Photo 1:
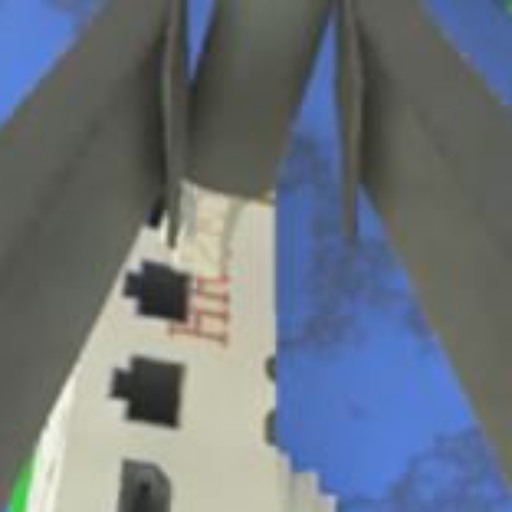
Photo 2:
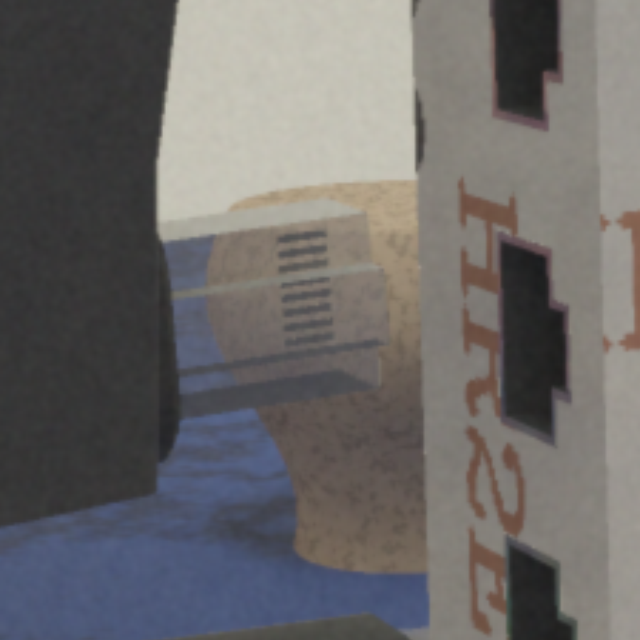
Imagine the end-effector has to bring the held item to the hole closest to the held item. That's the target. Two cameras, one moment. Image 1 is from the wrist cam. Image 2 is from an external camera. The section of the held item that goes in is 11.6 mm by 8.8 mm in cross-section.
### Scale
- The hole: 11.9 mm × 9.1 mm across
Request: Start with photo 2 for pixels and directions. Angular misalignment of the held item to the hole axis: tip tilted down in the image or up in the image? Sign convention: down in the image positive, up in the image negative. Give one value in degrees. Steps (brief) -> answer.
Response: Tip at [356, 291]
10 mm back along its center line: [213, 313]
If it were straight, that would be at [214, 306]
The difference has a component of 6.2 px down in the image
At about 15.53 px/mm, that's 6.2 / 15.53 = 0.4 mm
Its tail end leans asin(0.4 / 10) = 2° that way, so its tip points up in the image
Answer: -2

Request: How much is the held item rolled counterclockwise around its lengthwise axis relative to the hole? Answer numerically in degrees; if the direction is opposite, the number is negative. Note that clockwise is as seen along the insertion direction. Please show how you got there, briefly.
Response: Across its tip, its midline runs from [349, 204] to [362, 378]
Matched to the hole, that would run from [349, 204] to [362, 378]
So it's rolled about 0°
Answer: 0

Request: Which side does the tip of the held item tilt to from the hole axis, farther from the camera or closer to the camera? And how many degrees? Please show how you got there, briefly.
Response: Tip at [356, 291]
10 mm back along its center line: [213, 313]
If it were straight, that would be at [214, 306]
The difference has a component of 1.3 px farther from the camera
At about 5.4 px/mm, that's 1.3 / 5.4 = 0.2 mm
Its tail end leans asin(0.2 / 10) = 1° that way, so its tip points closer to the camera
Answer: 1° closer

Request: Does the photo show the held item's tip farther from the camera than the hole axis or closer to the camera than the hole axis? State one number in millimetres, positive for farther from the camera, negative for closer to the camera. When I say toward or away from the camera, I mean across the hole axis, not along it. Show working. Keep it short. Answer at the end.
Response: Photo 2: tip at [356, 291], hole at [526, 337]
Photo 1: tip at [197, 251], hole at [164, 291]
Let g be the gap along the axis, d the offset away from photo 2's camera, and s the offset downward in photo 2
s ≈ -4.2 mm
In photo 2 it looks 10.6 mm out along the axis: 0.9 g + 0.43 d = 10.6
In photo 1 it looks 2.8 mm across the axis (right is positive): 0.94 d - 0.33 s = 2.8
Solving: g = 11.1 mm, d = 1.5 mm
Answer: 1.5

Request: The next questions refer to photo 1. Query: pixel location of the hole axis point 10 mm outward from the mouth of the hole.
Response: [180, 238]

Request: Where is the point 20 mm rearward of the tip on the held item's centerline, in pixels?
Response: [233, 132]

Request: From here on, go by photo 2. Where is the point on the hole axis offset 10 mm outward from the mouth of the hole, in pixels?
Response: [387, 353]

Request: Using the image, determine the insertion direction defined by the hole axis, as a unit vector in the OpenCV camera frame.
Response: [0.96, -0.08, 0.28]

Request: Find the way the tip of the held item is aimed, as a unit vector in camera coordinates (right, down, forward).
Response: [0.96, -0.12, 0.26]

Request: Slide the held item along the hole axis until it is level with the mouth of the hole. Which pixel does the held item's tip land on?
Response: [508, 275]

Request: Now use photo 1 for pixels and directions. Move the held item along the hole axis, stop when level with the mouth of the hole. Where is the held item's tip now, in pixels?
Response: [179, 311]
